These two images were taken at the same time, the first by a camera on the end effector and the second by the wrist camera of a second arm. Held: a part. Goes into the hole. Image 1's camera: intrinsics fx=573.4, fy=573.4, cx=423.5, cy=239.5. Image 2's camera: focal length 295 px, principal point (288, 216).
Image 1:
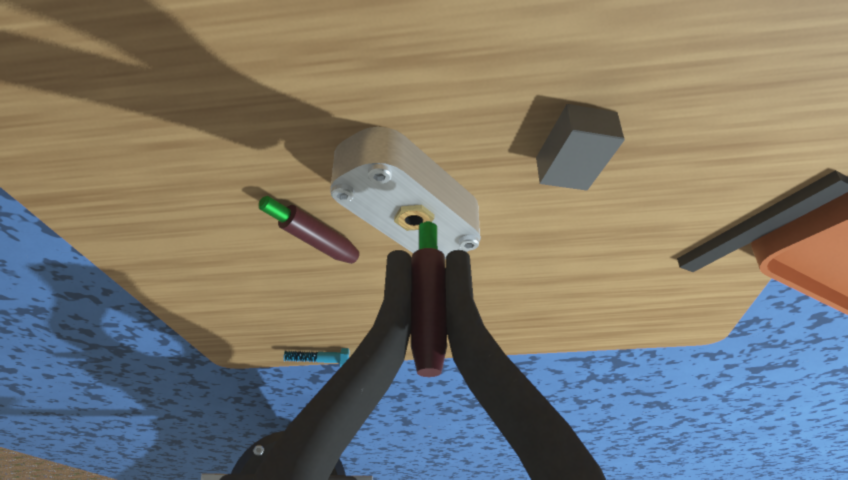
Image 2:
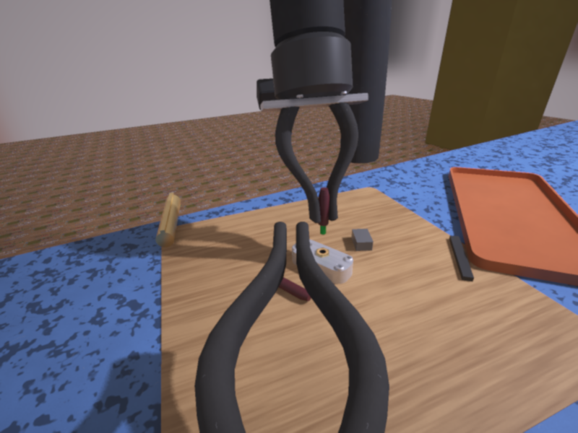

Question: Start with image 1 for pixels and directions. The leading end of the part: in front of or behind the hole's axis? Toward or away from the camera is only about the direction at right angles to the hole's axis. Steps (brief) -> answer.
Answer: Image 1: tip at (427, 224), hole at (414, 220)
Image 2: tip at (323, 233), hole at (322, 251)
Let g be the gap along the axis, d the offset away from image 1's camera, and s the offset to the right in image 1
s ≈ 4.2 mm
In image 1 it looks 1.3 mm out along the axis: 0.82 g + 0.57 d - 0.01 s = 1.3
In image 2 it looks 16.1 mm out along the axis: 0.81 g - 0.56 d + 0.19 s = 16.1
Solving: g = 10.3 mm, d = -12.4 mm
Answer: In front

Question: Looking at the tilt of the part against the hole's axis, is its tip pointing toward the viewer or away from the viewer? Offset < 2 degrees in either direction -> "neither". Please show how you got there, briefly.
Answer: If it were straight, the part would be seen about 55° from end-on
It's seen about 55° from end-on
Its back end leans 55 - 55 = 0°
Answer: neither
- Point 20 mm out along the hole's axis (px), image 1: (413, 274)
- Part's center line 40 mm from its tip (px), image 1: (429, 354)
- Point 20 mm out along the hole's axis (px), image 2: (323, 232)
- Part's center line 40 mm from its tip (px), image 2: (323, 193)
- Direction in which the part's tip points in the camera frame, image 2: [0.04, 0.87, 0.48]
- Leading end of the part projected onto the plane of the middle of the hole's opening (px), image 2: (322, 243)
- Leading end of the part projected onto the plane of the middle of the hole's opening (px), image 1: (427, 196)

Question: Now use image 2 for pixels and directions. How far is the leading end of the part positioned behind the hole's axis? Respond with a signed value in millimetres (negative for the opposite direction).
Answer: 13.2
